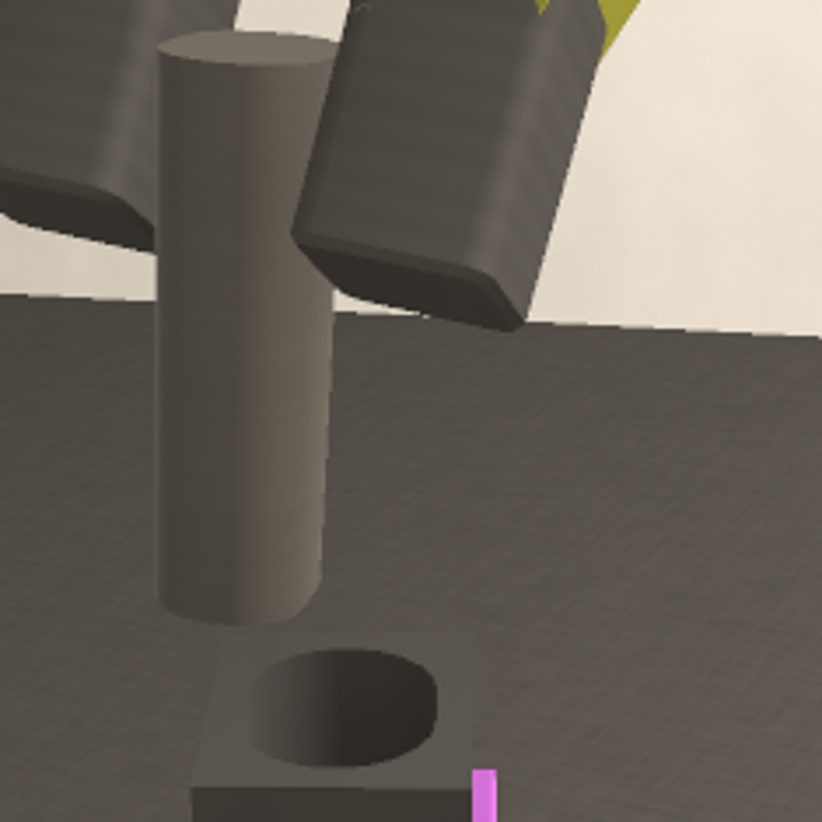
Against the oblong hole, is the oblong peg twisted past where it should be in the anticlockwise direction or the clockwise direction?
clockwise
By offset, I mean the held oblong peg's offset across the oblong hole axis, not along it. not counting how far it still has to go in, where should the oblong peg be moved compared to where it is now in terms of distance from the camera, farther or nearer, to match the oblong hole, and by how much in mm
nearer, 13 mm
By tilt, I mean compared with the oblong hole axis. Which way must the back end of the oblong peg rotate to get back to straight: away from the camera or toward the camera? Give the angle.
Toward the camera, 3°
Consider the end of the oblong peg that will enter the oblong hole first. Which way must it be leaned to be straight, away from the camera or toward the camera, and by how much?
Away from the camera, 3°
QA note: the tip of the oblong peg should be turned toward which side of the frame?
Right
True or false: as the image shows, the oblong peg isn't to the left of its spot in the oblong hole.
False
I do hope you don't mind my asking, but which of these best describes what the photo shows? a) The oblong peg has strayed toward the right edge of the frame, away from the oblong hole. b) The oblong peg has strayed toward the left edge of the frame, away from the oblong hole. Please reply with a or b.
b
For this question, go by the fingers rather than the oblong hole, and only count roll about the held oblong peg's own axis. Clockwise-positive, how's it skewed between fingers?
-8°
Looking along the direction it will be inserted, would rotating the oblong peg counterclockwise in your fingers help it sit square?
No
